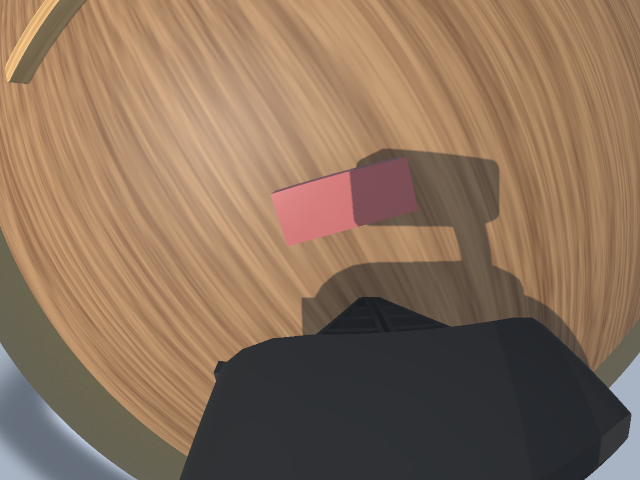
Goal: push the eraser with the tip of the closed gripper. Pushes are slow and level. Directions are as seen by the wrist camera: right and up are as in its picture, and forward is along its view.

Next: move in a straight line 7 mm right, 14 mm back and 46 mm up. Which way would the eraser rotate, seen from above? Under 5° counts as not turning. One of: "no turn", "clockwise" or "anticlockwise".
anticlockwise
